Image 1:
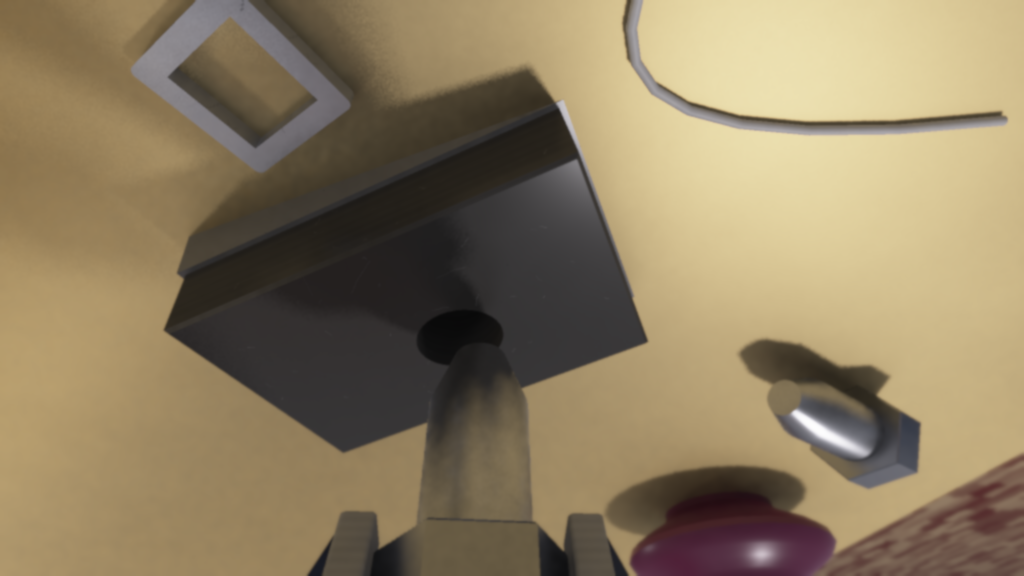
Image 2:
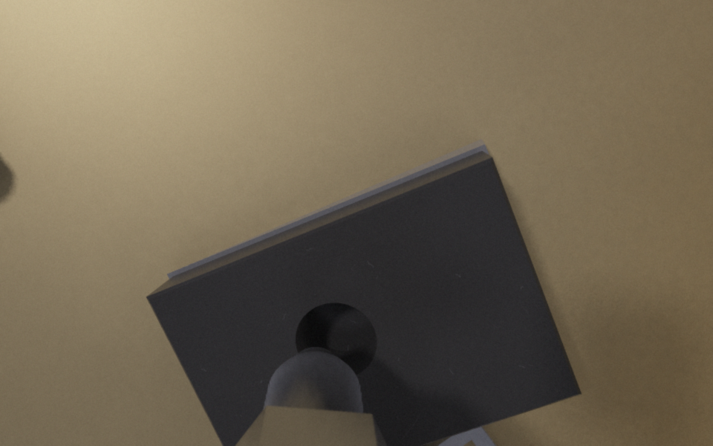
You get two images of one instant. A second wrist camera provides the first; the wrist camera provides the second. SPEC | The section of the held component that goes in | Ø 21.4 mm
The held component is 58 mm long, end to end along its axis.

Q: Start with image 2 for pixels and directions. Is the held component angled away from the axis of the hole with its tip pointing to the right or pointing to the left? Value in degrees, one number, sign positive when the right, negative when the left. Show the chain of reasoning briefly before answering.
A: Tip at x=315, y=368
20 mm back along its center line: x=313, y=413
If it were straight, that would be at x=300, y=413
The difference has a component of 12.1 px to the right
At about 4.67 px/mm, that's 12.1 / 4.67 = 2.6 mm
Its tail end leans asin(2.6 / 20) = 7° that way, so its tip points to the left
Final answer: -7
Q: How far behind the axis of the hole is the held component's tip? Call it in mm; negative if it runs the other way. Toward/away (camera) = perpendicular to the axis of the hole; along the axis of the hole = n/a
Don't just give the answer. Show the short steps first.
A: Image 2: tip at x=315, y=368, hole at x=336, y=341
Image 1: tip at x=480, y=358, hole at x=460, y=339
Let g be the gap along the axis, d the offset away from image 2's camera, and s the offset to the right in image 2
s ≈ -3.1 mm
In image 2 it looks 7.8 mm out along the axis: 0.43 g + 0.9 d + 0.02 s = 7.8
In image 1 it looks 5.1 mm out along the axis: 0.77 g - 0.61 d - 0.19 s = 5.1
Solving: g = 9.3 mm, d = 4.3 mm
Final answer: 4.3
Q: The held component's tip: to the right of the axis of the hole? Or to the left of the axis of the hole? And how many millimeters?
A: Left, 3.1 mm
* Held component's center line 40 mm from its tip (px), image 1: x=474, y=535
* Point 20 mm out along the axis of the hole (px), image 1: x=467, y=408
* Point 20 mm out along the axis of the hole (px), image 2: x=325, y=378
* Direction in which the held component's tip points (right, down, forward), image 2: [-0.05, -0.22, 0.97]
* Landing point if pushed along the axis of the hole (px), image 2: x=320, y=352
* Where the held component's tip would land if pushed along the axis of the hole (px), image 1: x=476, y=329
